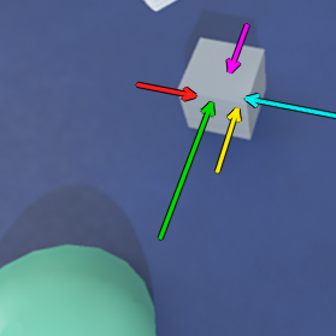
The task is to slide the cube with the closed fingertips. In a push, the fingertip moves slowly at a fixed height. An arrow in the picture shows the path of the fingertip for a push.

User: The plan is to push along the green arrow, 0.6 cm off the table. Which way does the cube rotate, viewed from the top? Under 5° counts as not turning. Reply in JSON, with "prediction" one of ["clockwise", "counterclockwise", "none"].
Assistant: {"prediction": "clockwise"}
